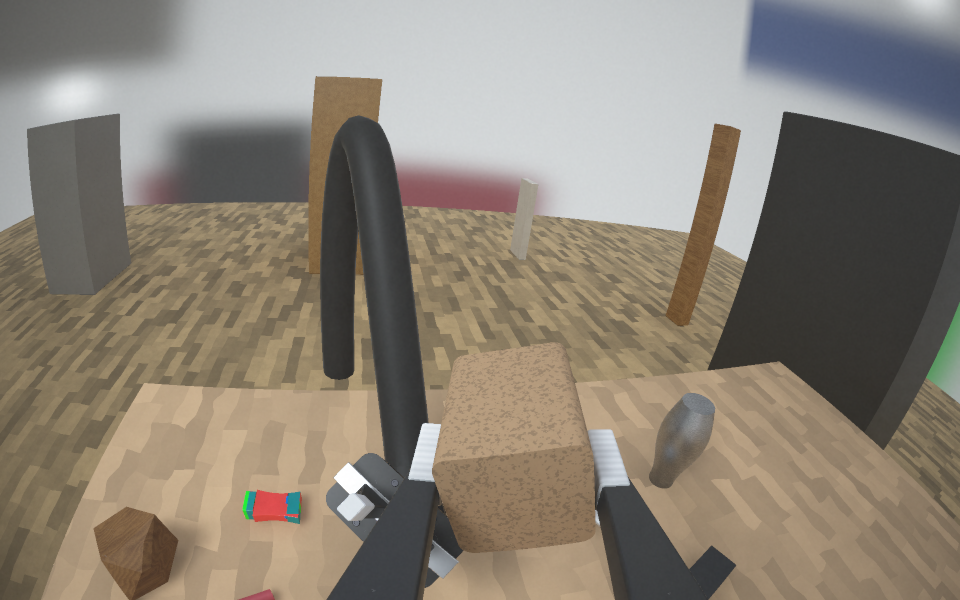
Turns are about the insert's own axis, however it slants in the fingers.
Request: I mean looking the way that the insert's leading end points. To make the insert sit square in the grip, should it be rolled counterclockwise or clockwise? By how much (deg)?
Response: clockwise, 12°
